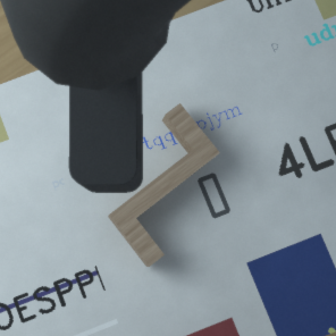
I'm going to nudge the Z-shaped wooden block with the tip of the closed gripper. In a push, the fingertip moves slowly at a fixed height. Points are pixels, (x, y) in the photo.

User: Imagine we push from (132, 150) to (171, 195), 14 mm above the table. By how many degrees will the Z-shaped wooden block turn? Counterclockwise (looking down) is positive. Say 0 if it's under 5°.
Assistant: 0
